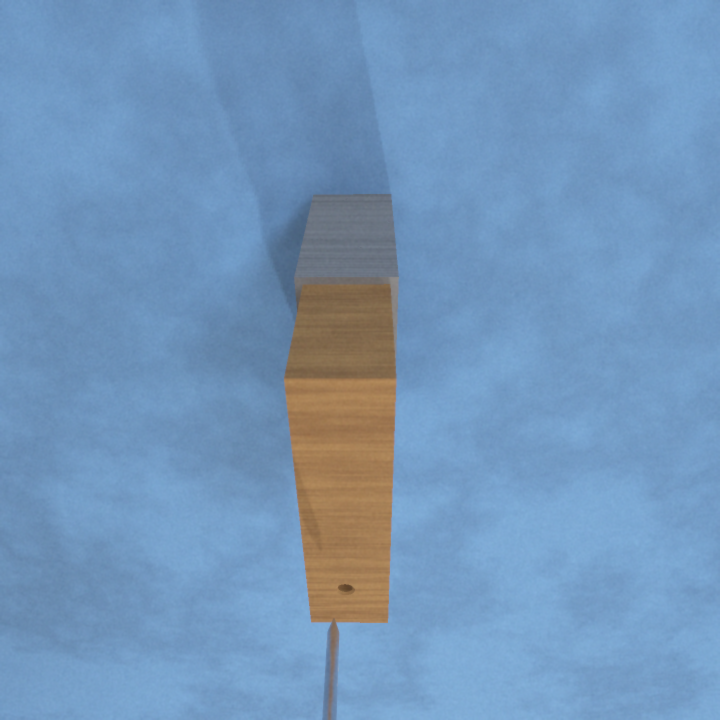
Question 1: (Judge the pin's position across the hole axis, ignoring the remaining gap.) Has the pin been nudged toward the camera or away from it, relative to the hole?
Toward it

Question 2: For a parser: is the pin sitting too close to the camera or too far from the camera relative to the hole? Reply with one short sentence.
It is too close to the camera.

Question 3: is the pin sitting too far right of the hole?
no

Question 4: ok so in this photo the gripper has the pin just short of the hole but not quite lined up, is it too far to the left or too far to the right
too far to the left

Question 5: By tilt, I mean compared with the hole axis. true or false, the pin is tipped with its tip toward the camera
false
